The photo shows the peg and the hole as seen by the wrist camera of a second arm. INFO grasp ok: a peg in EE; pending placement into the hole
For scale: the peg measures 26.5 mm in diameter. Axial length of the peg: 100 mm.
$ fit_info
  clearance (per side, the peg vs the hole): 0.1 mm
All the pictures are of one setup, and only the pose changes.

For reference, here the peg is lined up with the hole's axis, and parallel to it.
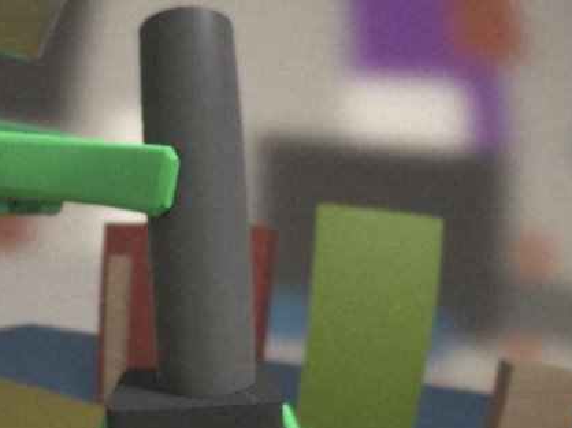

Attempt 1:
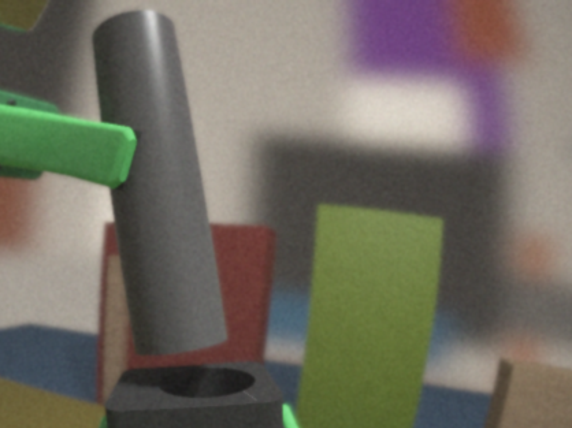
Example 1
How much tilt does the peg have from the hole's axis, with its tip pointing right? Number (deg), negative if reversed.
6

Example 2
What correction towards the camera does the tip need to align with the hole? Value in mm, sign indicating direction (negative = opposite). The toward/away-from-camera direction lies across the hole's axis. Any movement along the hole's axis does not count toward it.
6.6

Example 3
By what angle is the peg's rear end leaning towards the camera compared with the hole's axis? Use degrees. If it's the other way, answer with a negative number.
-4
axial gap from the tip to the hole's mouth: 9.1 mm

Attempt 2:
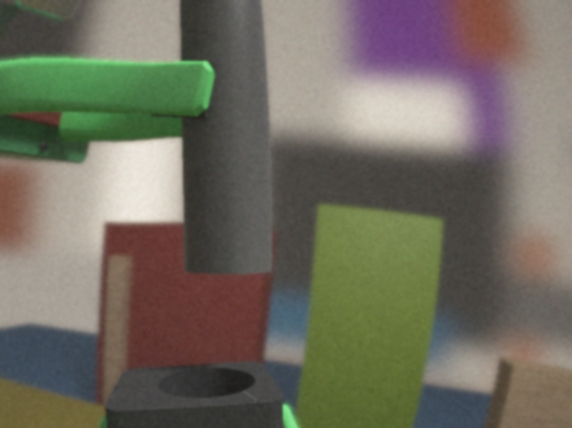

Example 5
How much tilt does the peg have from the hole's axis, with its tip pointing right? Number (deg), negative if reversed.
-2

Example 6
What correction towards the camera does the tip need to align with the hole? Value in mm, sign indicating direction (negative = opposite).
16.3

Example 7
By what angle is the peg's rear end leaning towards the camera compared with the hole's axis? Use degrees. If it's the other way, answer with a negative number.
2
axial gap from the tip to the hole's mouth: 29.1 mm

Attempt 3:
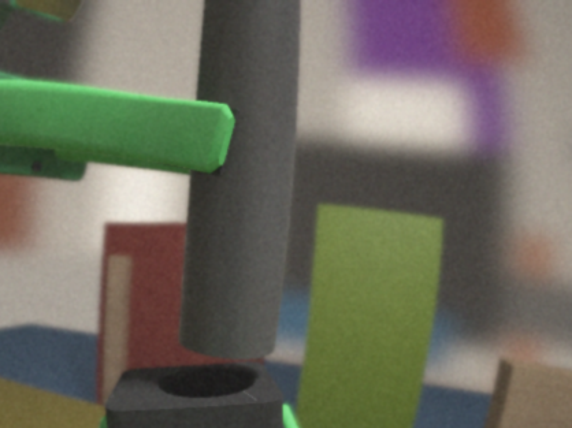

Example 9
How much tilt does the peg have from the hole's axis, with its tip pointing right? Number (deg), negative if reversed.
-8

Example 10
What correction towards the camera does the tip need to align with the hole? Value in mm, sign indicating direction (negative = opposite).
2.3

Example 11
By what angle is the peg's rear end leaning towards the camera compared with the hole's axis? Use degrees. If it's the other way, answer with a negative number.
5
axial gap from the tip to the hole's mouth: 9.9 mm

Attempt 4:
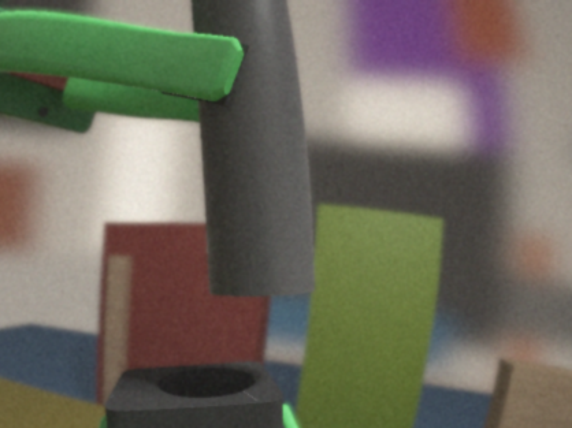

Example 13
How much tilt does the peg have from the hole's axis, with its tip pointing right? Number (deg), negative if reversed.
0

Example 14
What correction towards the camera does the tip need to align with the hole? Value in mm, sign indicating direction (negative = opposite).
-4.1

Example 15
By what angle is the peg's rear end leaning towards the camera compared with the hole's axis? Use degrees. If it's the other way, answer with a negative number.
0
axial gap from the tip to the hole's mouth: 24.3 mm
